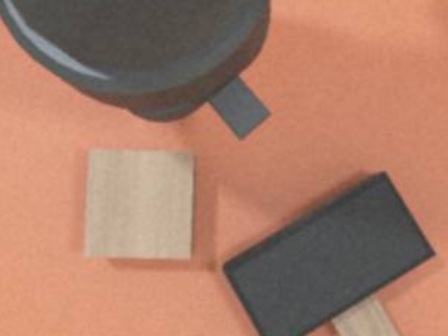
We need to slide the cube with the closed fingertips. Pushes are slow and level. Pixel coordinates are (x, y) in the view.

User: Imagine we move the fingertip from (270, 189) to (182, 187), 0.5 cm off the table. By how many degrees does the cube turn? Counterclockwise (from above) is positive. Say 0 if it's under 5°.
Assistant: 24
